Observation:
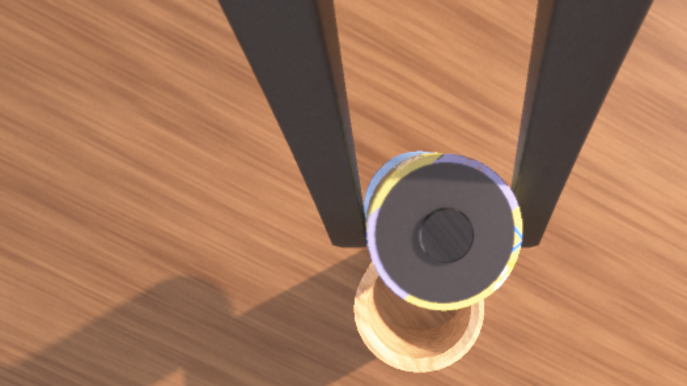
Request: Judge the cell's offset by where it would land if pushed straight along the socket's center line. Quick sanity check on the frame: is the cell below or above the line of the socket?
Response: Above
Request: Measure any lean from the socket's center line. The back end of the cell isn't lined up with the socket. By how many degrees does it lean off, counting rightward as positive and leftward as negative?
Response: +6.6°
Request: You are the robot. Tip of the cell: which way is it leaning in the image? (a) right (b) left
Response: b
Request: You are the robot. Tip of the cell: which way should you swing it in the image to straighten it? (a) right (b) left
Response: a
